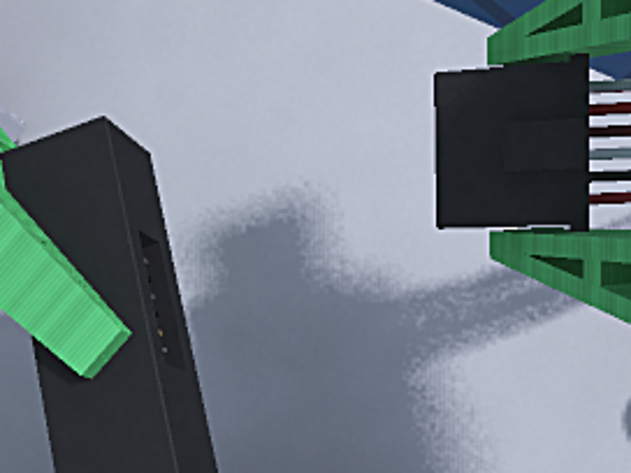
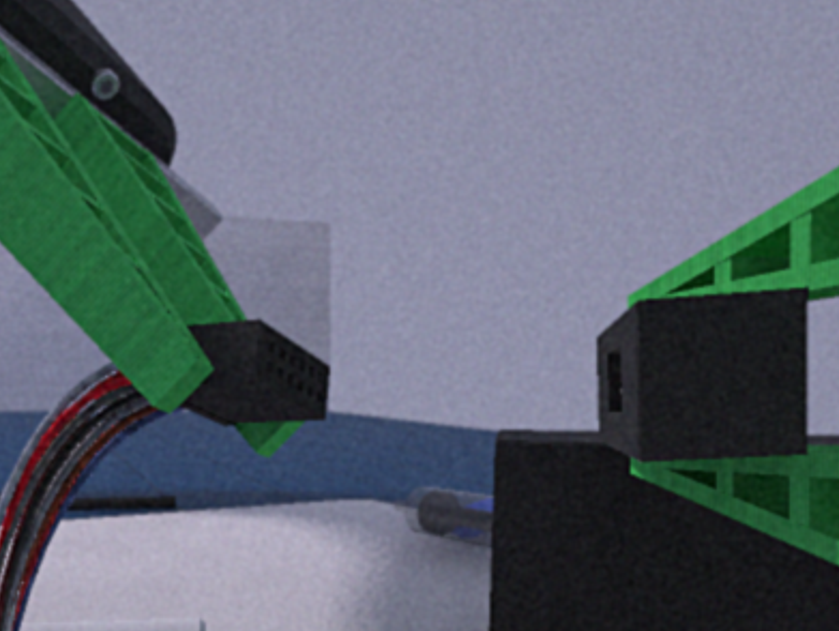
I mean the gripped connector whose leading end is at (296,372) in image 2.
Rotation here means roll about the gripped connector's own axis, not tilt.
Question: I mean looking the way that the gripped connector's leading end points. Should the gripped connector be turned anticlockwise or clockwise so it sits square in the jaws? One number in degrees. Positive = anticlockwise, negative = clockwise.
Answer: 1
